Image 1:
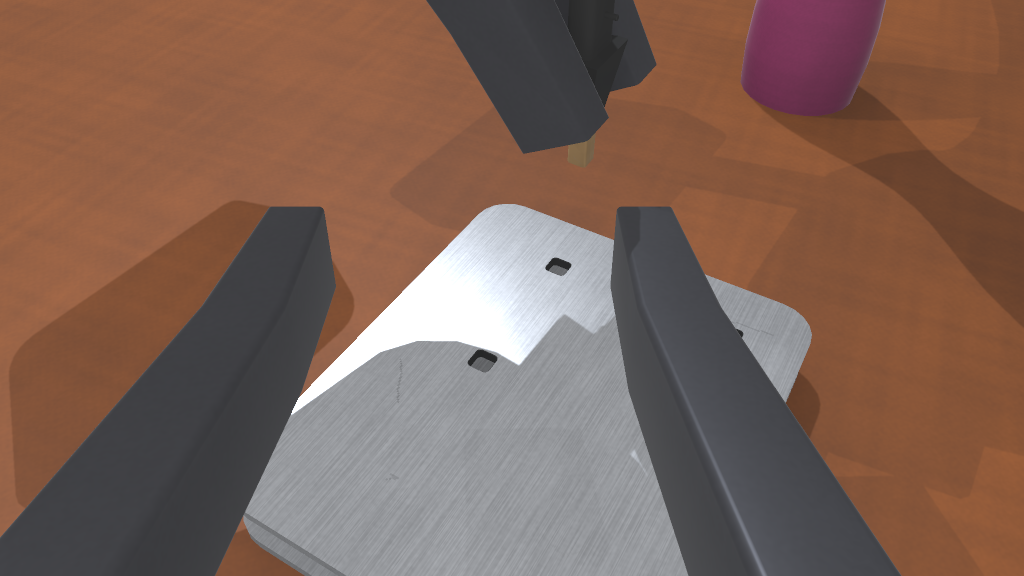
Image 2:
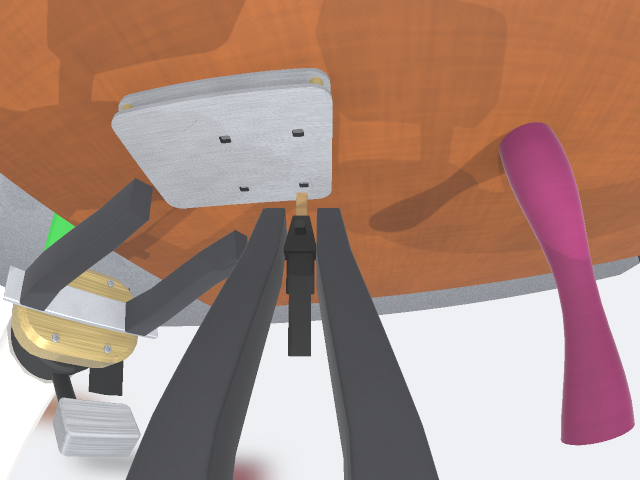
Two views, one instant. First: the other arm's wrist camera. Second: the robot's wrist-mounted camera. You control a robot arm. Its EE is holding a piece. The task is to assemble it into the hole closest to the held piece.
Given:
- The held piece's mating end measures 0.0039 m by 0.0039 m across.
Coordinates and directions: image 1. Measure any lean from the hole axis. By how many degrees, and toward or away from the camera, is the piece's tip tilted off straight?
3 degrees, away from the camera.
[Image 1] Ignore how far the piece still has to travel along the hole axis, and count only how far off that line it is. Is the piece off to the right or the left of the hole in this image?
The right
